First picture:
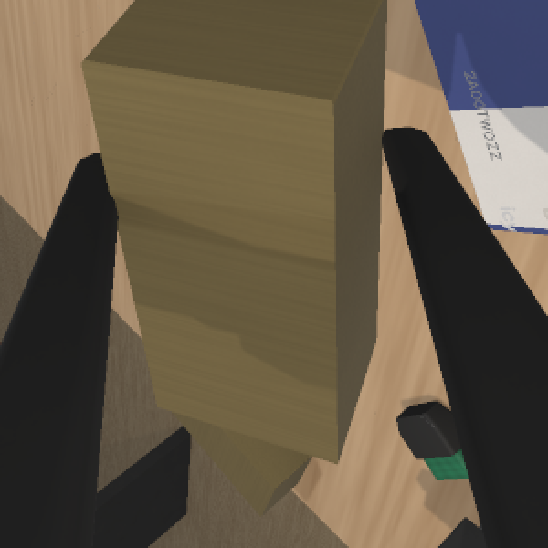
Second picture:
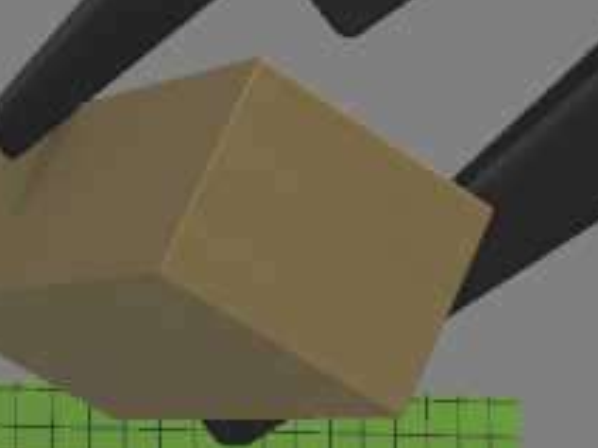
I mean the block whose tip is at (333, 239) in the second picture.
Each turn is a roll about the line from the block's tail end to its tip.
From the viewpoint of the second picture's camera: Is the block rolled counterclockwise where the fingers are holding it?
yes
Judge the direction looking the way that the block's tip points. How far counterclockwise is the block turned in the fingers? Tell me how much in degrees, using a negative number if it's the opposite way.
-23.4
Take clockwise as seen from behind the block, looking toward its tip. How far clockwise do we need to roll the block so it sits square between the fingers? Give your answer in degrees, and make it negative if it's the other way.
-23.4
